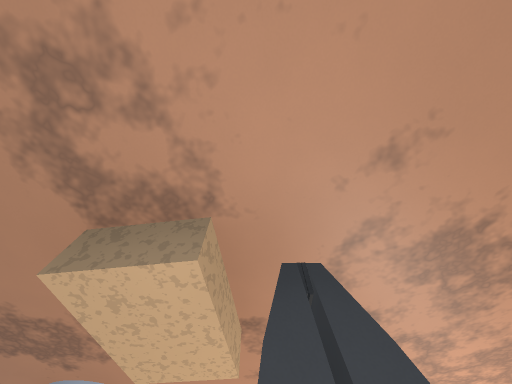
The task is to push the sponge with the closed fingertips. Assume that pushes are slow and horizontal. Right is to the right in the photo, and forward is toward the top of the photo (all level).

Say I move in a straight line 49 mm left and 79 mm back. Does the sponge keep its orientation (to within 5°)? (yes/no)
no

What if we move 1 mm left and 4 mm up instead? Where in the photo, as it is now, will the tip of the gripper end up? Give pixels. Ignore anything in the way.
[299, 276]

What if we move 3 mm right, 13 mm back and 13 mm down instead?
[298, 267]
